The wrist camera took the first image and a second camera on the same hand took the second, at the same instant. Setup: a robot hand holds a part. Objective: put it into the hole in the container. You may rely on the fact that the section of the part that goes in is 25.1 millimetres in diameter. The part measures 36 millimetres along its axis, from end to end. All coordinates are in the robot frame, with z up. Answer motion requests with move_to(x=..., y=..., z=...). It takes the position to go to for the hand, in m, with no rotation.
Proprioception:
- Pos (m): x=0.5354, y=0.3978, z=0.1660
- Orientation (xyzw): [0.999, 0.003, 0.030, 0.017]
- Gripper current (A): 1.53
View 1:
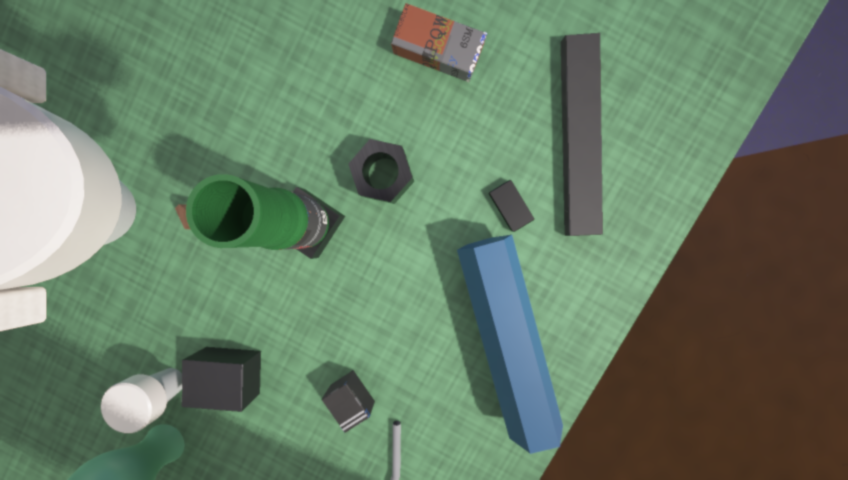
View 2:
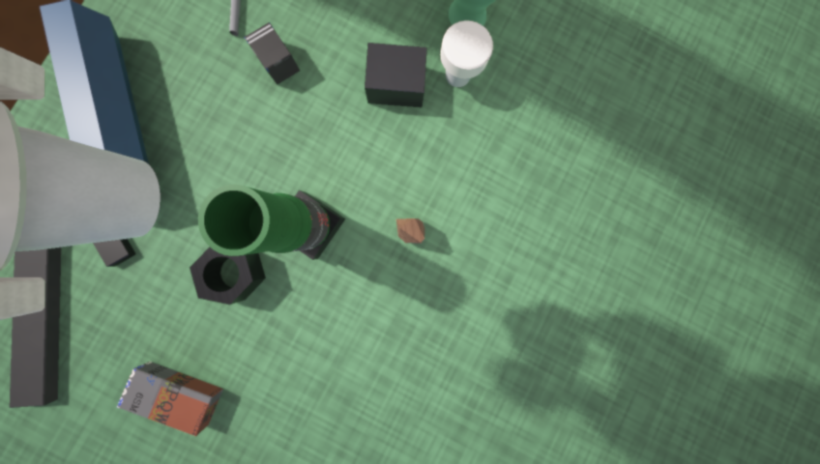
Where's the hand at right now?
x=0.5354, y=0.3978, z=0.1660
